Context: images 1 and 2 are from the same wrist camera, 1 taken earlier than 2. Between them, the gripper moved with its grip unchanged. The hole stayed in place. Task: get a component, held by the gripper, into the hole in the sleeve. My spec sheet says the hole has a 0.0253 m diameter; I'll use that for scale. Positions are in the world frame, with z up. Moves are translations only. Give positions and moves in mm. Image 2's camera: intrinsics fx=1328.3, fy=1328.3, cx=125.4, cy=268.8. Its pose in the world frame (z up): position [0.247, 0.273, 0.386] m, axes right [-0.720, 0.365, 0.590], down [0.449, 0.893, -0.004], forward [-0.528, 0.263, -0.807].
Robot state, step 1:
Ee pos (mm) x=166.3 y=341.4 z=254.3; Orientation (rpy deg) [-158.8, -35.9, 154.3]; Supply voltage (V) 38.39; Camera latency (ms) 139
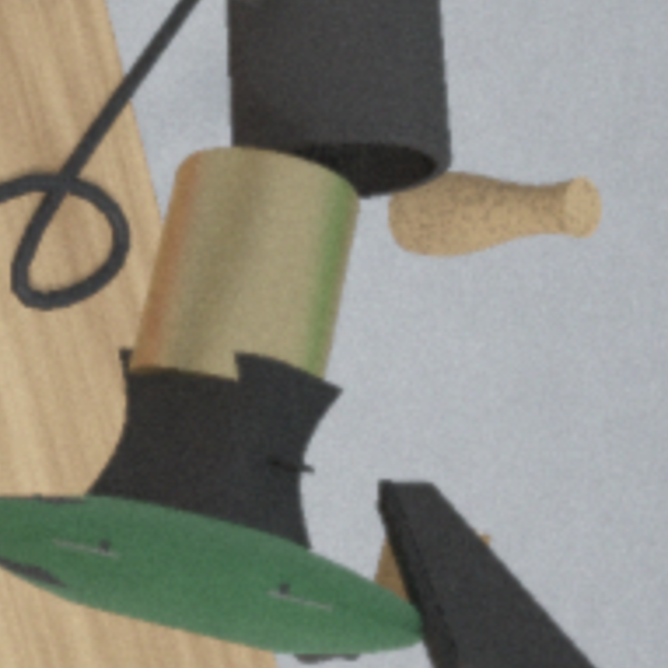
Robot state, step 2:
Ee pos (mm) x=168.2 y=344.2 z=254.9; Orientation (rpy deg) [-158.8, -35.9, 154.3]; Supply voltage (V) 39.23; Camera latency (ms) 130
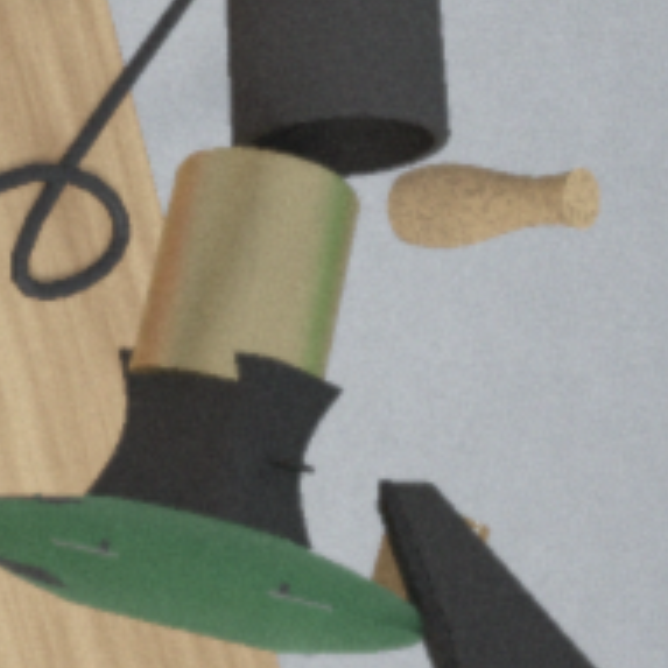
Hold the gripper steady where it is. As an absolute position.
x=168.2 y=344.2 z=254.9
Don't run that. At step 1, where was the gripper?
x=166.3 y=341.4 z=254.3
